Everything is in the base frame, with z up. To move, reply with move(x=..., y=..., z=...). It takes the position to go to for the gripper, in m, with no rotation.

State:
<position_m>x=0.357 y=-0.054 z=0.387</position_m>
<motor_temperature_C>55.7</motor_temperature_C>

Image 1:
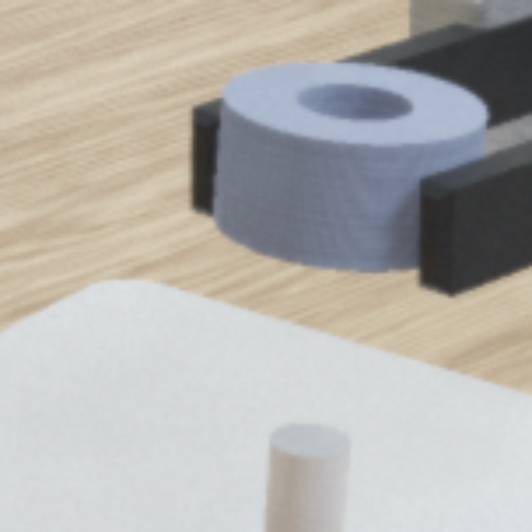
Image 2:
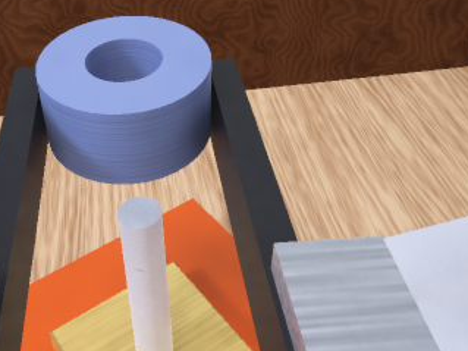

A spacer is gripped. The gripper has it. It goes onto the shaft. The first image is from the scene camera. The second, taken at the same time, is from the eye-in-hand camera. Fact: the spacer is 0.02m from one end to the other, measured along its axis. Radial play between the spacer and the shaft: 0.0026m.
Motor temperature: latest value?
55.7 C
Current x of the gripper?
0.357
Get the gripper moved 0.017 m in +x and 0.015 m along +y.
move(x=0.374, y=-0.039, z=0.387)
